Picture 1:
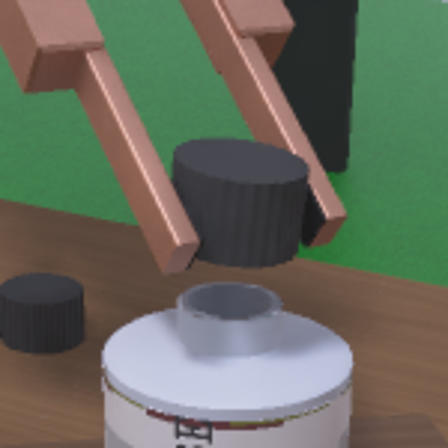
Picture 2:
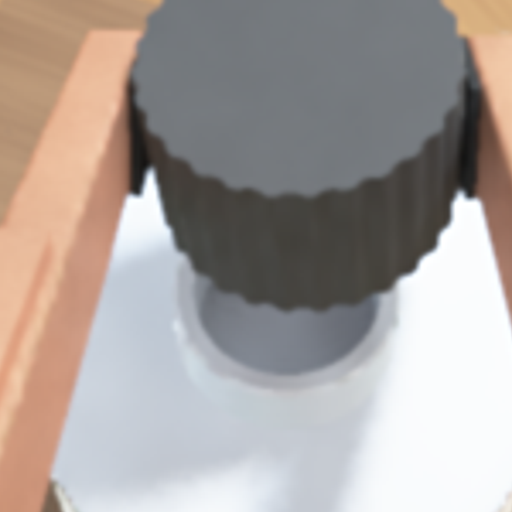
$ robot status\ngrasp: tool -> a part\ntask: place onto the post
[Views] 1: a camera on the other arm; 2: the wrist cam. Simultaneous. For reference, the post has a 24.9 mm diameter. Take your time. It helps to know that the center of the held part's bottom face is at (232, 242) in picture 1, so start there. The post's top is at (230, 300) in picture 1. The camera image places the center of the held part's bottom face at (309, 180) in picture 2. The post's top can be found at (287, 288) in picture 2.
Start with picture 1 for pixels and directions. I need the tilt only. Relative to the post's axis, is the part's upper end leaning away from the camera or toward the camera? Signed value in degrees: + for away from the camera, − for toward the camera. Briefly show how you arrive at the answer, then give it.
Lower end at (232, 242)
10 mm back along its center line: (237, 201)
If it were straight, that would be at (233, 200)
The difference has a component of 0.3 px toward the camera
At about 1.43 px/mm, that's 0.3 / 1.43 = 0.2 mm
Its upper end leans asin(0.2 / 10) = 1° that way, so its lower end points away from the camera
=> -1
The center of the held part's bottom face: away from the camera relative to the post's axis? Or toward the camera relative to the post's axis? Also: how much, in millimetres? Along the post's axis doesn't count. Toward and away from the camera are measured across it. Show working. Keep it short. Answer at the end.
Picture 1: lower end at (232, 242), post at (230, 300)
Picture 2: lower end at (309, 180), post at (287, 288)
Let g be the gap along the axis, d the offset away from picture 1's camera, and s the offset to the right in picture 1
s ≈ 0.1 mm
In picture 1 it looks 13.5 mm out along the axis: 0.92 g + 0.39 d = 13.5
In picture 2 it looks 10.8 mm out along the axis: 0.45 g - 0.75 d + 0.48 s = 10.8
Solving: g = 16.5 mm, d = -4.4 mm
=> toward, 4.4 mm
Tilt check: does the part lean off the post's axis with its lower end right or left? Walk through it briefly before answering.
Lower end at (232, 242)
10 mm back along its center line: (237, 201)
If it were straight, that would be at (233, 200)
The difference has a component of 3.8 px right
At about 4.45 px/mm, that's 3.8 / 4.45 = 0.9 mm
Its upper end leans asin(0.9 / 10) = 5° that way, so its lower end points left
=> left
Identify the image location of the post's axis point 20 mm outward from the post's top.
(232, 220)
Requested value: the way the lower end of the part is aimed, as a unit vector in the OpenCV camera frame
[-0.15, 0.86, 0.48]
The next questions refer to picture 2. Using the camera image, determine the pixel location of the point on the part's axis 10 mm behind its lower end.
(303, 121)
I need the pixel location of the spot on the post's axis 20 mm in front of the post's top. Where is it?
(286, 194)
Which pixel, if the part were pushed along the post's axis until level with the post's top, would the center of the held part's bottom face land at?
(307, 257)
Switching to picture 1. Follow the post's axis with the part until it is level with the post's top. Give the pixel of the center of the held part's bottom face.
(231, 307)
